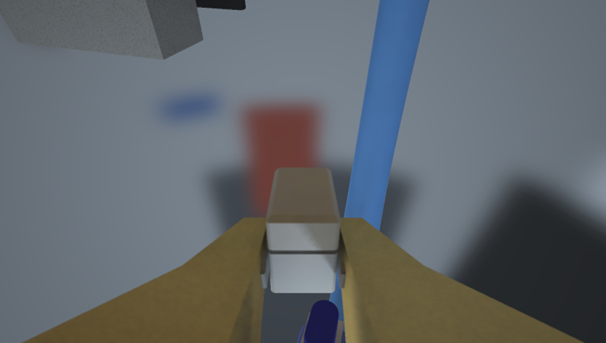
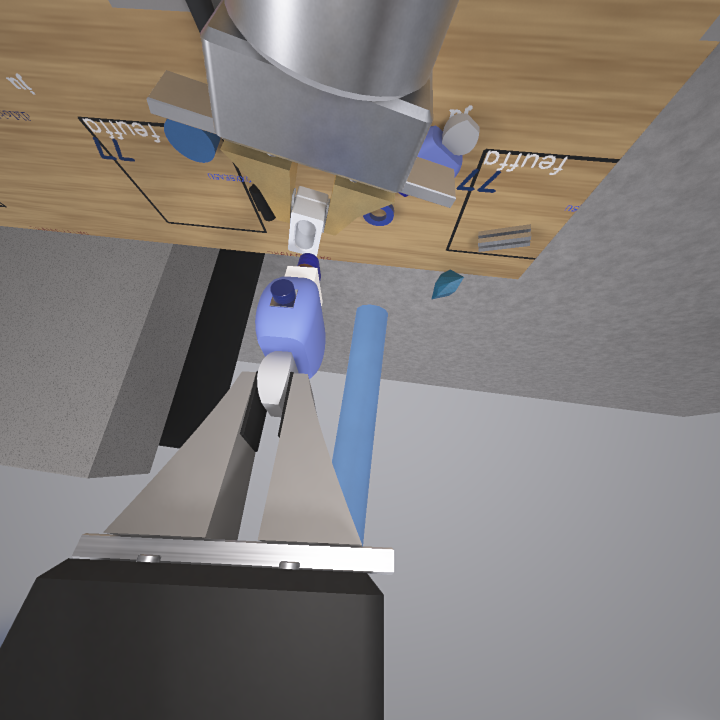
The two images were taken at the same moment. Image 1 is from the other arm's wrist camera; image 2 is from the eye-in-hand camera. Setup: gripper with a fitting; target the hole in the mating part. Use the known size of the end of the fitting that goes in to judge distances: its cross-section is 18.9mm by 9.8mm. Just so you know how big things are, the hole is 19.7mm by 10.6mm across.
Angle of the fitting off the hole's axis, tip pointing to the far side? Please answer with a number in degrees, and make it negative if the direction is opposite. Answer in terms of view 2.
+1
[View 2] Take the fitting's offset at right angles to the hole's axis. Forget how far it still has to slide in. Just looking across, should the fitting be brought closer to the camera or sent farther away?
farther away
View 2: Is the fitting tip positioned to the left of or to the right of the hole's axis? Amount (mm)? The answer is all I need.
6.3 mm right
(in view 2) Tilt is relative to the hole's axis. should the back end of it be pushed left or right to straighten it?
right
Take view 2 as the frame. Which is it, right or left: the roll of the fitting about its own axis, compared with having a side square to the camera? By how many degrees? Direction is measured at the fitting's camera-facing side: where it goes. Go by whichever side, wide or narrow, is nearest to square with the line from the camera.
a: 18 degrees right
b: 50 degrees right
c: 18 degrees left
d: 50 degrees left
c
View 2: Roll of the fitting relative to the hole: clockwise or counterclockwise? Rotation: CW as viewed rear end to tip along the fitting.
Counterclockwise
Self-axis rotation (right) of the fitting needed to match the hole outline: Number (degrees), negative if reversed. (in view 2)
+16
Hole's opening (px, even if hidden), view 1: (303, 256)
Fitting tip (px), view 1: (322, 322)
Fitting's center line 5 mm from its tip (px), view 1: (321, 332)
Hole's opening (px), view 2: (304, 236)
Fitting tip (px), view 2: (310, 267)
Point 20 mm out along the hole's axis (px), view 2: (298, 262)
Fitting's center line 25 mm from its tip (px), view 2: (301, 304)
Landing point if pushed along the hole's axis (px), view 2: (317, 233)
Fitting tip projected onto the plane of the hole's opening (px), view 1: (325, 267)
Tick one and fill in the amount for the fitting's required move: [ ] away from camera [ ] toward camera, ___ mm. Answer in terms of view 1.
Away from camera, 4.1 mm
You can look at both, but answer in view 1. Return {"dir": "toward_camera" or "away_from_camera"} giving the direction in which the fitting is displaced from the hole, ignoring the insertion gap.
{"dir": "toward_camera"}
